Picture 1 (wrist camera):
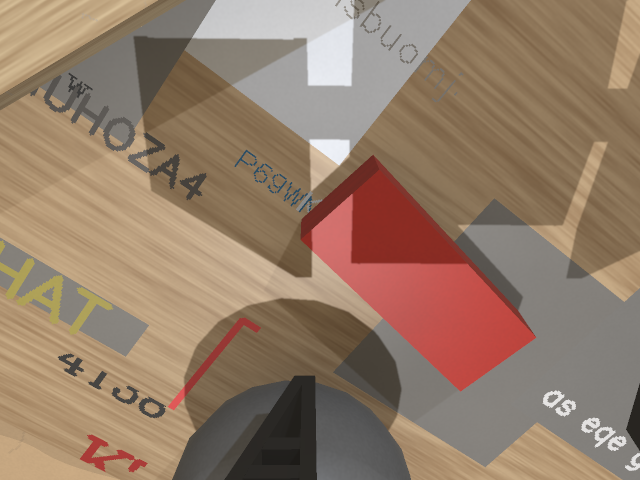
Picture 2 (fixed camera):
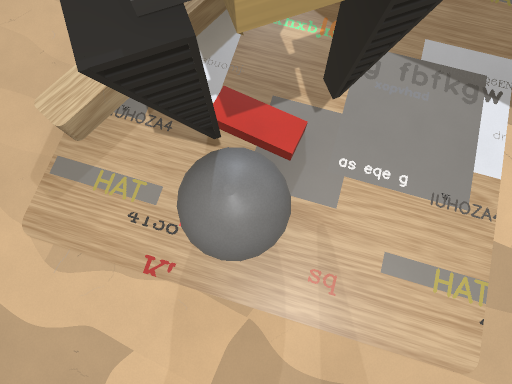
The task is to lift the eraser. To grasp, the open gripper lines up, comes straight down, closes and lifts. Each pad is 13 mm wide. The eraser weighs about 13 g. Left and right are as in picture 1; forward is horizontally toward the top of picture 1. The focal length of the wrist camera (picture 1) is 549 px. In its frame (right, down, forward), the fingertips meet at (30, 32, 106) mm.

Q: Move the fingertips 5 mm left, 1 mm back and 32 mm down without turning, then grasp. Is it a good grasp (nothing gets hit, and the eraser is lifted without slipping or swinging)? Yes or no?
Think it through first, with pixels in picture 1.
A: Open fingertips: (295, 318) and (544, 318)
Their height above the table: 7 mm
Way in: clear.
The fingers overlap it by 5 mm from their tips.
Width at the pads: 38 mm
Once gripped, the pads press on it head-on.
Weight: about 13 g
Center of mass: (418, 278), 14 mm horizontally from the middle of where it's gripped
The pads can hold that.
Answer: Yes

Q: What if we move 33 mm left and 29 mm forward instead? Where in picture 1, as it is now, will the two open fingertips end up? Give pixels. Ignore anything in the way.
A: (121, 269) and (482, 271)
